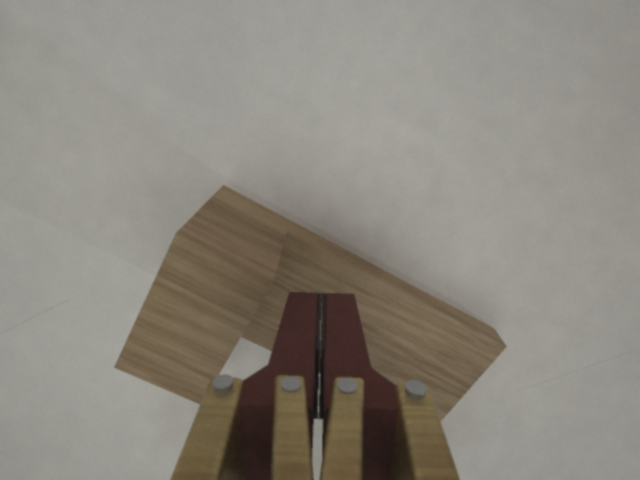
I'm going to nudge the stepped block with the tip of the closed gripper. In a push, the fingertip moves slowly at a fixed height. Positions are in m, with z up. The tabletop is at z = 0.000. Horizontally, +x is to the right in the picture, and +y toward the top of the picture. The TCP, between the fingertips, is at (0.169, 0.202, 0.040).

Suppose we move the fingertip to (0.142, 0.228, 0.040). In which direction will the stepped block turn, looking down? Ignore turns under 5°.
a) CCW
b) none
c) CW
a

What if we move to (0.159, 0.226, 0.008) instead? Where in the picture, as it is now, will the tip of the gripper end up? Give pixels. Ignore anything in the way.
(296, 225)

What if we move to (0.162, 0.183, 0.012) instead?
(305, 324)

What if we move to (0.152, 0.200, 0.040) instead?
(273, 328)

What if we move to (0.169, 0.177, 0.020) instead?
(321, 349)

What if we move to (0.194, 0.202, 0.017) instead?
(385, 292)

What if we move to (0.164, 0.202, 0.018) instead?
(310, 292)

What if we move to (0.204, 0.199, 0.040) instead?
(423, 332)
